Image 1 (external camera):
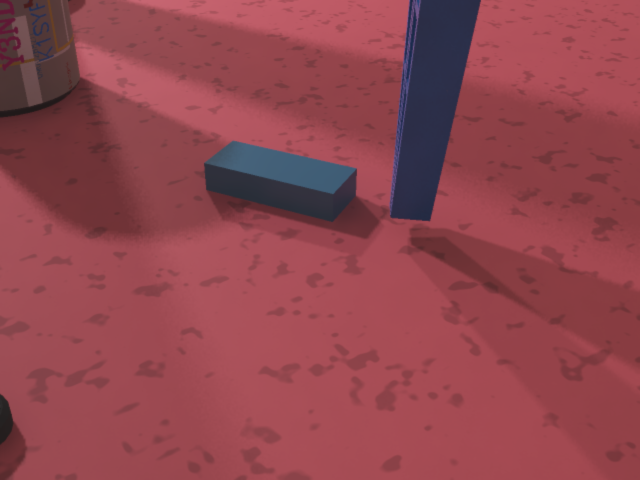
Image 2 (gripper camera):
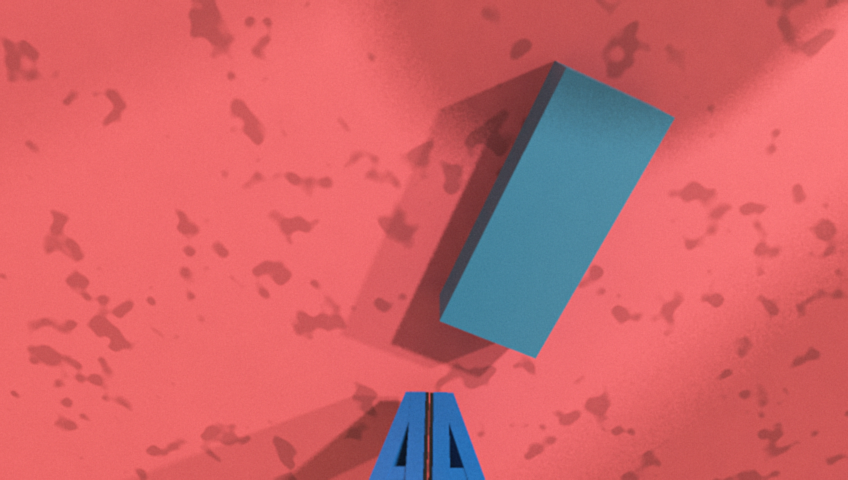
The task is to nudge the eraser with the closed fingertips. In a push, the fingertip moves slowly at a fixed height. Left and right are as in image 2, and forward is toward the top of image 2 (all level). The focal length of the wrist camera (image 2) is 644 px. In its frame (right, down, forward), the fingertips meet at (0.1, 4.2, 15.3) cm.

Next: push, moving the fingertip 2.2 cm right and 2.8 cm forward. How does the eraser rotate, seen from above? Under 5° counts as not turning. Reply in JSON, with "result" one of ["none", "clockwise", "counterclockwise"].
{"result": "counterclockwise"}

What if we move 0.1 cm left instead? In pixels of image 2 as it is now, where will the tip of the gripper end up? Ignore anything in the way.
(424, 417)

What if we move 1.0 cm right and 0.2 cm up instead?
(471, 423)
